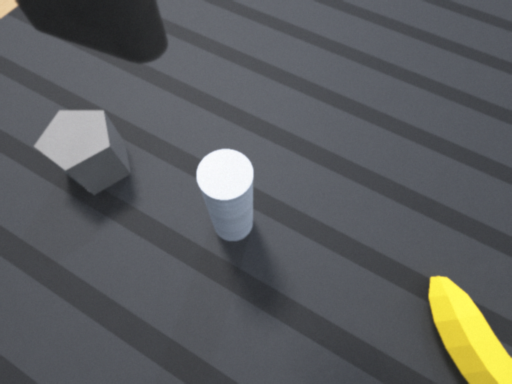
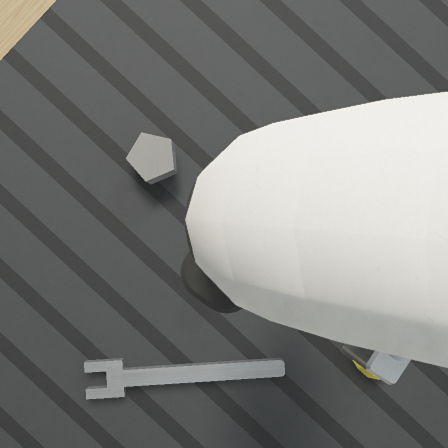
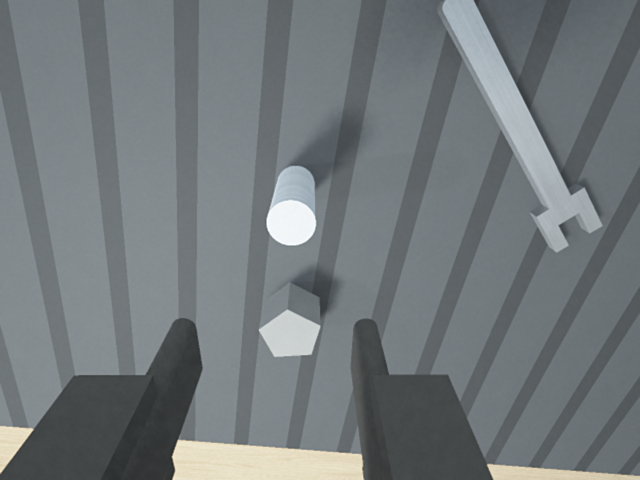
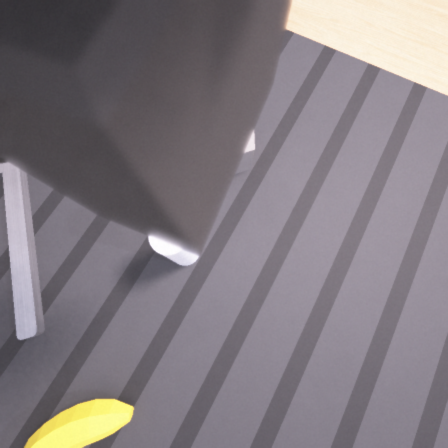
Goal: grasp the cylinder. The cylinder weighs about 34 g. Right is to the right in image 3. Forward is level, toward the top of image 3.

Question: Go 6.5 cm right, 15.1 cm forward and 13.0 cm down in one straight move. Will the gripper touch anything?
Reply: No.
